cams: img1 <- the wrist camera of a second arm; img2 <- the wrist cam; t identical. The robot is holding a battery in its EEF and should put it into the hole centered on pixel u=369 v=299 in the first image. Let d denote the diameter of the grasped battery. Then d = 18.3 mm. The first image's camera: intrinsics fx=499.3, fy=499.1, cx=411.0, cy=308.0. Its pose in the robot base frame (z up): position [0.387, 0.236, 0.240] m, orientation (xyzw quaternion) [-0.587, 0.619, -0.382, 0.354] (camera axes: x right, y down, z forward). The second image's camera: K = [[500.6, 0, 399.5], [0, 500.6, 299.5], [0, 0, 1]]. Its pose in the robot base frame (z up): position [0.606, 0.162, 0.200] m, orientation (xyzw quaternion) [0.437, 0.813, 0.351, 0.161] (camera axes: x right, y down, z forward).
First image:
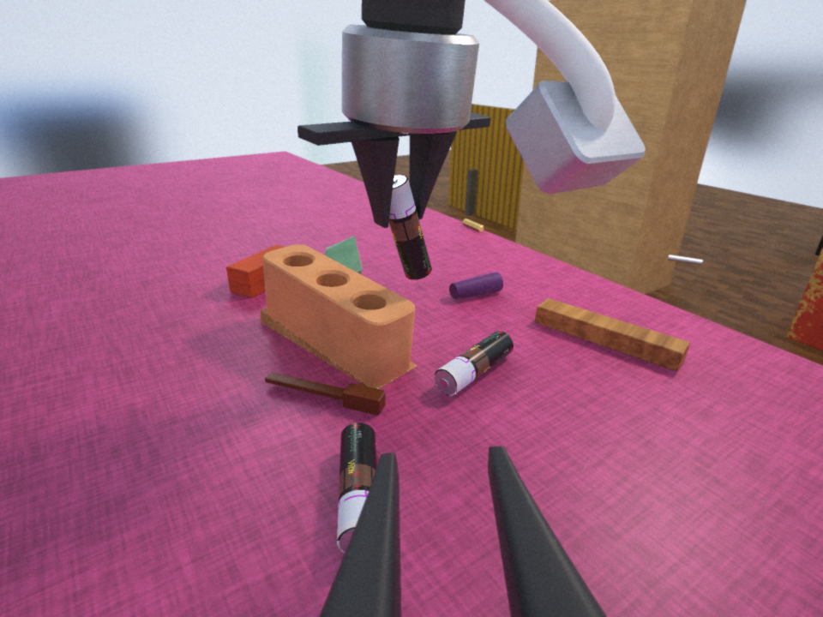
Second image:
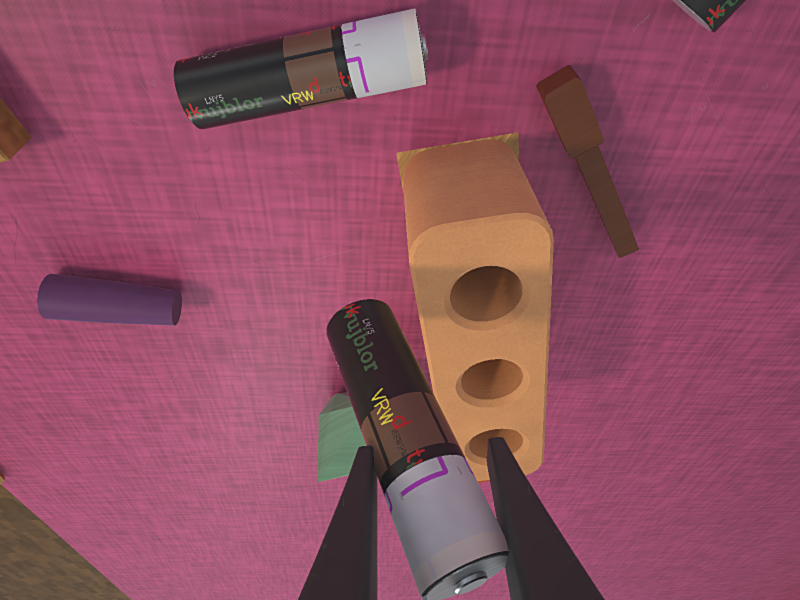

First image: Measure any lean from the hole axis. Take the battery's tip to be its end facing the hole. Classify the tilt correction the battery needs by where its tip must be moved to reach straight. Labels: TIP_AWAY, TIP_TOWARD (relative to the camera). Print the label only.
TIP_TOWARD
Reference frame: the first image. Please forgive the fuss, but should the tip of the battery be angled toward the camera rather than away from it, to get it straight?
Yes
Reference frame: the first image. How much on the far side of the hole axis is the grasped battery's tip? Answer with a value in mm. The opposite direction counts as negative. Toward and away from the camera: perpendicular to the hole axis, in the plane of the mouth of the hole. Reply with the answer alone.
19.8
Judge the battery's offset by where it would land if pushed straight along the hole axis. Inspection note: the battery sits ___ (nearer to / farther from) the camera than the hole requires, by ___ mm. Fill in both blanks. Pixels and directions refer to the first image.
Farther from, 19.8 mm
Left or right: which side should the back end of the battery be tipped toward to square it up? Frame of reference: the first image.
Right
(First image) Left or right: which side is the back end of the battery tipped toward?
Left
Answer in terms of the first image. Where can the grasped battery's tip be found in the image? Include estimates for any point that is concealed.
[418, 272]
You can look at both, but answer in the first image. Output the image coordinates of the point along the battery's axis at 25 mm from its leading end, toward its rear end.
[409, 240]
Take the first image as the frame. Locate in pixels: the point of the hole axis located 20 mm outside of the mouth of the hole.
[371, 271]
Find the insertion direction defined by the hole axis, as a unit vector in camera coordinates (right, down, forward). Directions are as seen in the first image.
[-0.07, 0.86, 0.51]
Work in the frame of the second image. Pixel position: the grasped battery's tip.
[359, 323]
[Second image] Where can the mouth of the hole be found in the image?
[487, 299]
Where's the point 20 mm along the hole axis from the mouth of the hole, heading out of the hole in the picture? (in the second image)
[500, 349]
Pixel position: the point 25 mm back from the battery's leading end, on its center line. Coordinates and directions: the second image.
[392, 399]
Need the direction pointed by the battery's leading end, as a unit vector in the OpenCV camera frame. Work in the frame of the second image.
[-0.35, -0.67, 0.65]
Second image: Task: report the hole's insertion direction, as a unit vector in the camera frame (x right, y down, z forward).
[-0.03, -0.65, 0.76]
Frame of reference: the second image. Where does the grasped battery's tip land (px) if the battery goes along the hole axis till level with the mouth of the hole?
[361, 294]
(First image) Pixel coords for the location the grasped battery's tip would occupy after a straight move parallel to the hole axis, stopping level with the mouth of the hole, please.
[417, 288]
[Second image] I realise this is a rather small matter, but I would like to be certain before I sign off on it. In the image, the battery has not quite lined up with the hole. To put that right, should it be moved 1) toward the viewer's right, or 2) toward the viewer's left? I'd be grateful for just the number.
1
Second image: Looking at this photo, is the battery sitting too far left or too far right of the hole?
It's sitting too far left.
